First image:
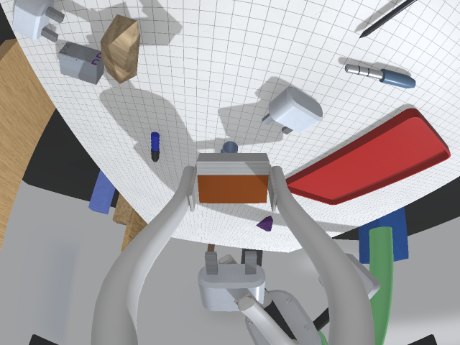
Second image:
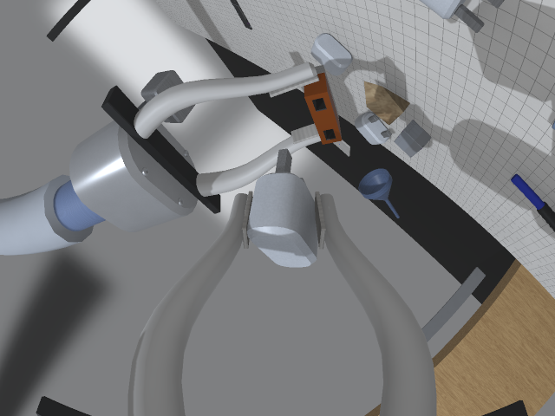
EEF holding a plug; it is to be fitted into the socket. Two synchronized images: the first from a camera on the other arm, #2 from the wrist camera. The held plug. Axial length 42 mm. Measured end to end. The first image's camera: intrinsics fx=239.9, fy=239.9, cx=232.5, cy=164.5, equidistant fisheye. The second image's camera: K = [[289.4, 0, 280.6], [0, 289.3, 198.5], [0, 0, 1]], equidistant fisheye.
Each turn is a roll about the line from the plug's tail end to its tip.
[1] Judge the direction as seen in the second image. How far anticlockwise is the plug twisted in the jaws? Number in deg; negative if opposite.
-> 20
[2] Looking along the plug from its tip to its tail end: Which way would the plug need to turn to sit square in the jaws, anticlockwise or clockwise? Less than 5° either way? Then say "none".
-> anticlockwise
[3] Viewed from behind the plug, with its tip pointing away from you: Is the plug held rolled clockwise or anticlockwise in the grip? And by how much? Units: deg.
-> 20° anticlockwise
